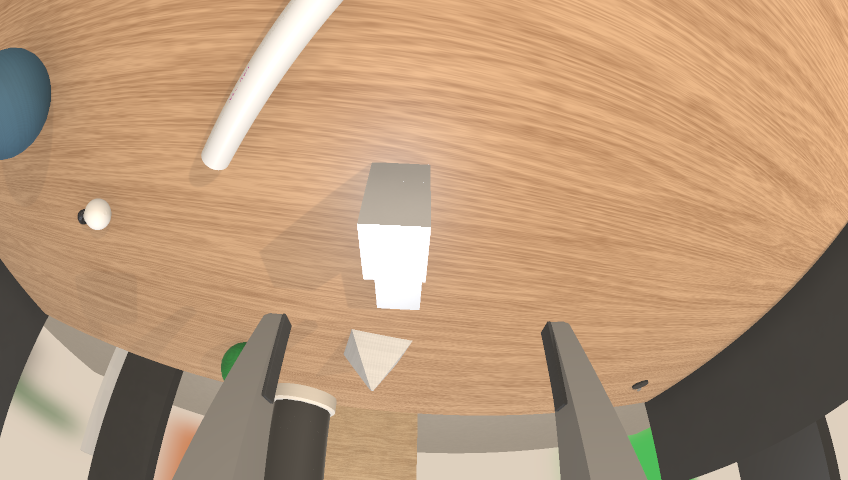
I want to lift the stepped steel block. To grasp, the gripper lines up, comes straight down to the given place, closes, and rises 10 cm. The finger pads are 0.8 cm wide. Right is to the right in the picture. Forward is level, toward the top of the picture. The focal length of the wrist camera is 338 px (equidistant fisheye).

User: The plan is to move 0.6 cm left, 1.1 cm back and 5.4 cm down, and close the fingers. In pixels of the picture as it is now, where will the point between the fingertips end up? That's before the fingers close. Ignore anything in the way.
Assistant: (407, 241)

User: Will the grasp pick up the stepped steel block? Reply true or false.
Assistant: true

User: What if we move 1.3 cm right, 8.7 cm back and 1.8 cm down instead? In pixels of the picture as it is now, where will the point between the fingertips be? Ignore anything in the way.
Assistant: (442, 374)

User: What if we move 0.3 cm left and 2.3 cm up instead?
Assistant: (406, 387)

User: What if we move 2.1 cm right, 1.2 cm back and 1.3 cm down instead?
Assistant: (470, 313)

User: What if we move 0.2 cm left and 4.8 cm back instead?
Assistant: (413, 377)
